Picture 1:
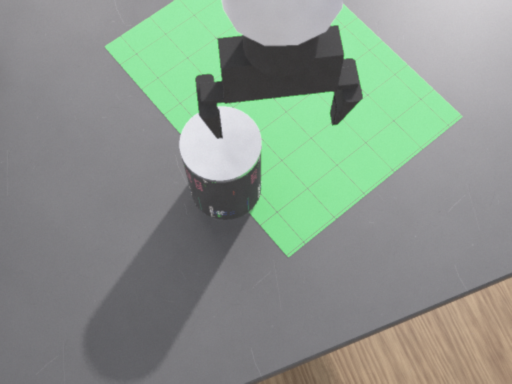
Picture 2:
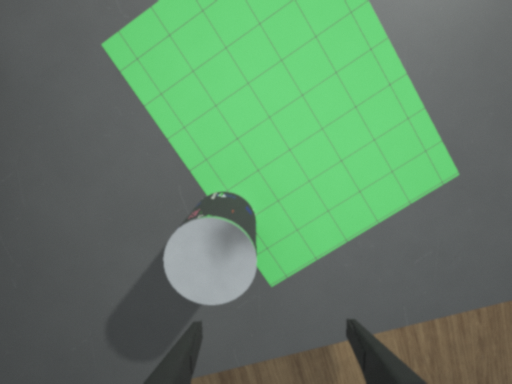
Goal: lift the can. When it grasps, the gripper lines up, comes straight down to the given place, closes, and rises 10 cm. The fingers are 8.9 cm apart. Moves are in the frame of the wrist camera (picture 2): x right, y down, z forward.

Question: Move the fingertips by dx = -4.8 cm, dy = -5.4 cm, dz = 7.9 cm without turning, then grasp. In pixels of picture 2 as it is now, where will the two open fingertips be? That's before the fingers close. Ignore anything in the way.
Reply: [164, 226] and [264, 225]

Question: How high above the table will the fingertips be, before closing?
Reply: 7.8 cm

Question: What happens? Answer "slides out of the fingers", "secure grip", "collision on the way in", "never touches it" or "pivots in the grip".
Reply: secure grip

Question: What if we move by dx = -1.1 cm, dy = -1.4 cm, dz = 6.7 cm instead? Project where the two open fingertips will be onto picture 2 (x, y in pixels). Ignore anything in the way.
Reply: [203, 275] and [308, 273]

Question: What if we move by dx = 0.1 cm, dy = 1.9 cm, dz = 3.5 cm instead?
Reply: [212, 332] and [332, 330]
